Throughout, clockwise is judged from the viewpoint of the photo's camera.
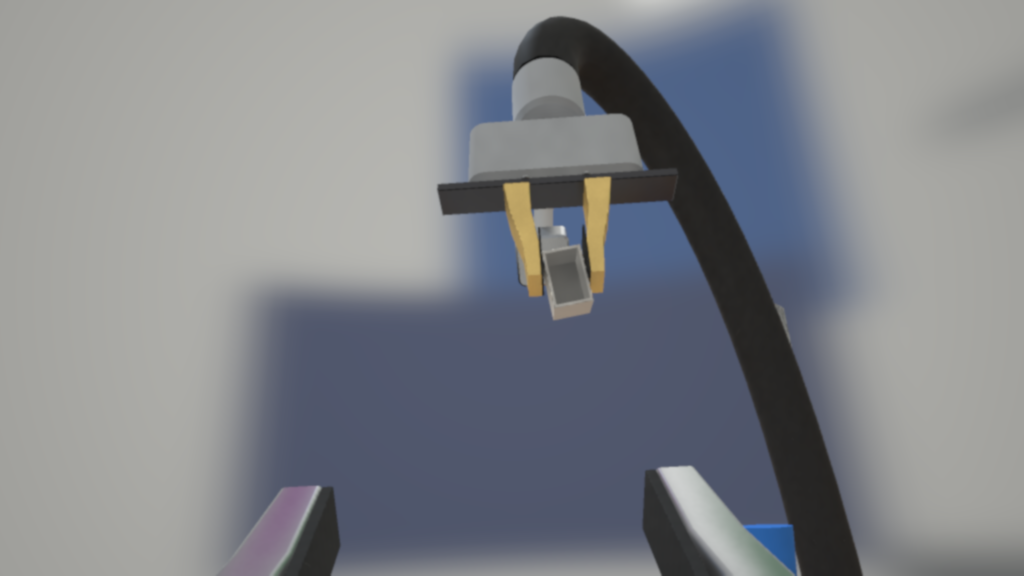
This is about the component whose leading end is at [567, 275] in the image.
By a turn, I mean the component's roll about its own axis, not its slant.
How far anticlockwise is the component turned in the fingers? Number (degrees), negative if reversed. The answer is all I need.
8.5
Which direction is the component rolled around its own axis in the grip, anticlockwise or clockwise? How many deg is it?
8.5° anticlockwise
